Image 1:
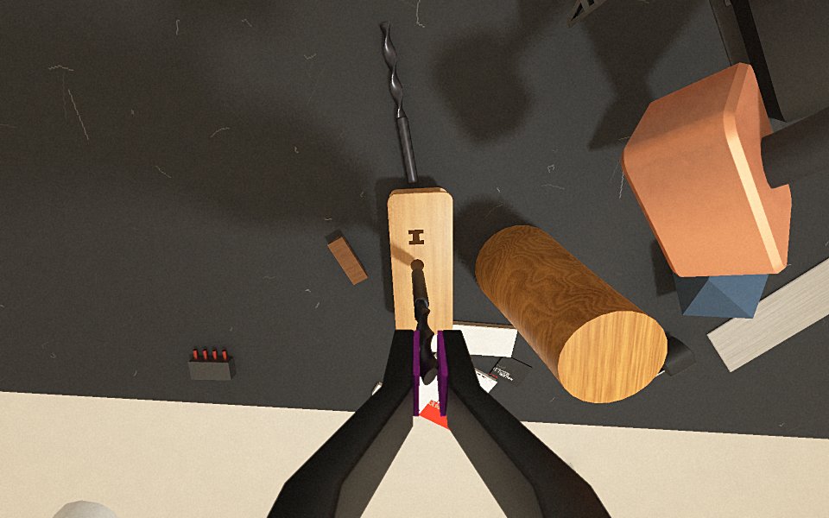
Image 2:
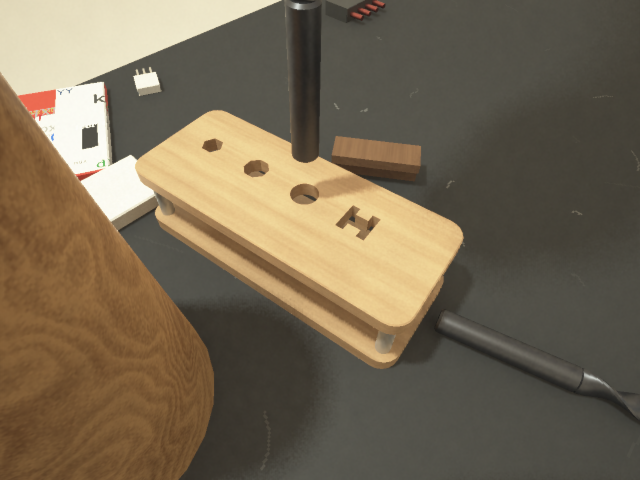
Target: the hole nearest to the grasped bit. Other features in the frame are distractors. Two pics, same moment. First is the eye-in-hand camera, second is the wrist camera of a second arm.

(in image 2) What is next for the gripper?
It's lined up and straight, so guide it straight in.
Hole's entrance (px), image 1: (417, 265)
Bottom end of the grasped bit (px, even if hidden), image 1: (417, 273)
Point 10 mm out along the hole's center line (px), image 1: (417, 270)
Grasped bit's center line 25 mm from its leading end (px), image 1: (419, 289)
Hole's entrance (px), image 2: (304, 193)
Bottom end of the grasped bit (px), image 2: (305, 155)
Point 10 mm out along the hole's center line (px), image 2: (304, 171)
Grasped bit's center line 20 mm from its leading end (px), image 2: (304, 95)
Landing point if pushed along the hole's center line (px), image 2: (305, 193)
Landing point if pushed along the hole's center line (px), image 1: (416, 265)
